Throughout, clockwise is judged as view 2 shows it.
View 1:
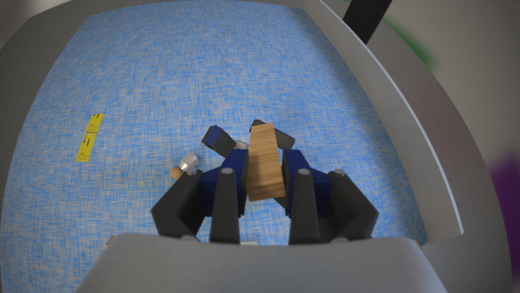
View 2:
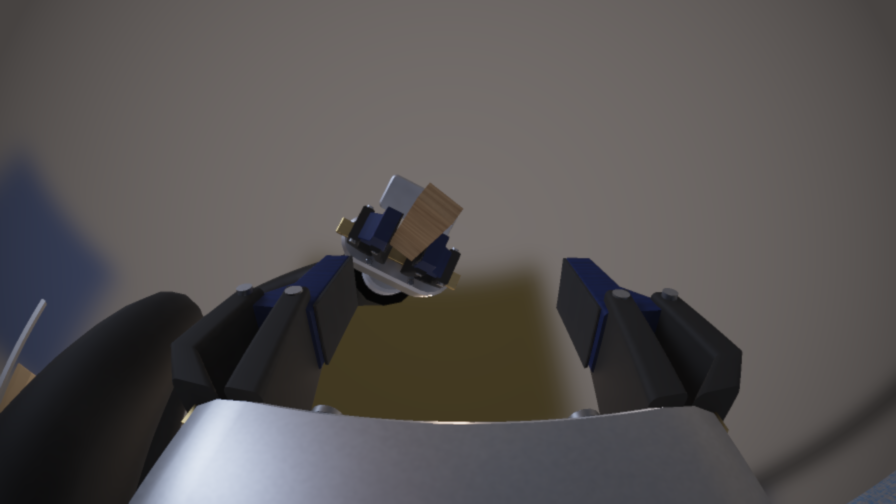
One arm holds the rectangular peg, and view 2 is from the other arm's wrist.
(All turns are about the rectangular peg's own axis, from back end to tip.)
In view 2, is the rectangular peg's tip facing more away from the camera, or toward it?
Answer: Toward

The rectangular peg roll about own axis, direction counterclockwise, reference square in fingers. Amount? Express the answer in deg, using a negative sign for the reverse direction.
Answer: -11.2

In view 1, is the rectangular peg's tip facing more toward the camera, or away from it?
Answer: Away
